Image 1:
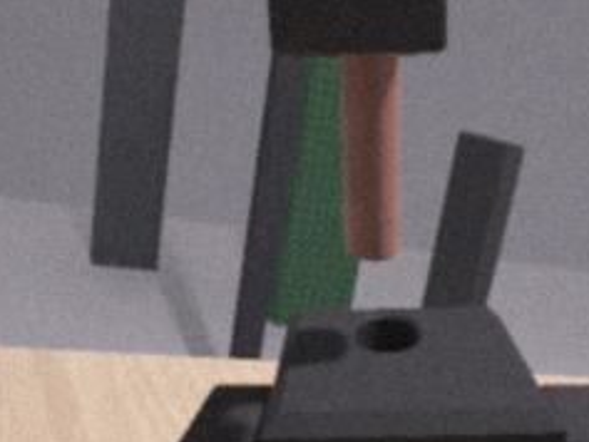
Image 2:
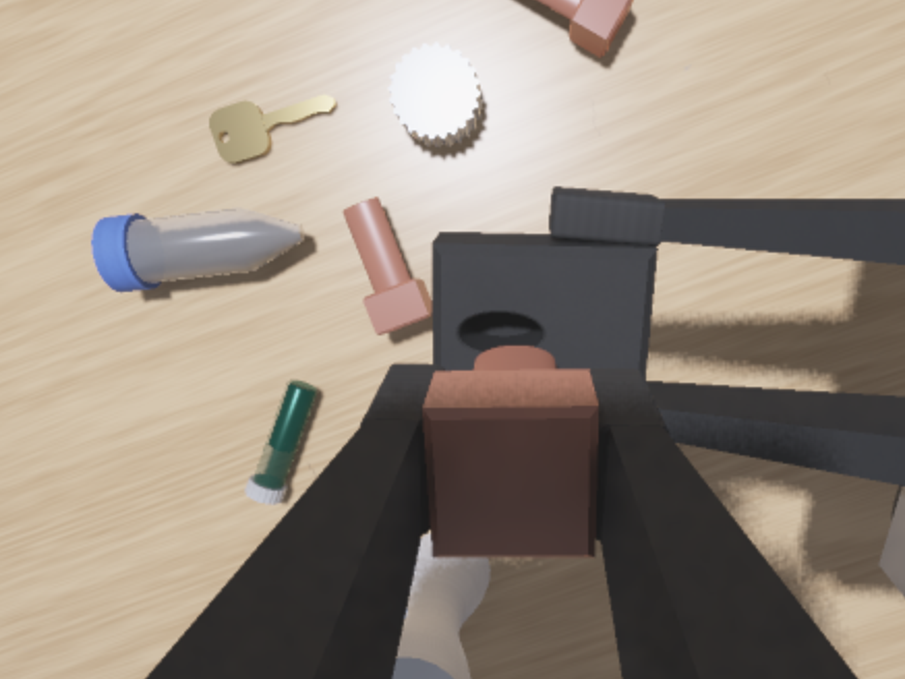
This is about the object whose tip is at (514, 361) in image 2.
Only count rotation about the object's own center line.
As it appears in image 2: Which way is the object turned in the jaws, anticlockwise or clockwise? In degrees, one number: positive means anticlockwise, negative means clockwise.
2
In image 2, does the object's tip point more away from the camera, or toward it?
away
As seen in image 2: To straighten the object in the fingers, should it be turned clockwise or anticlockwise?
clockwise
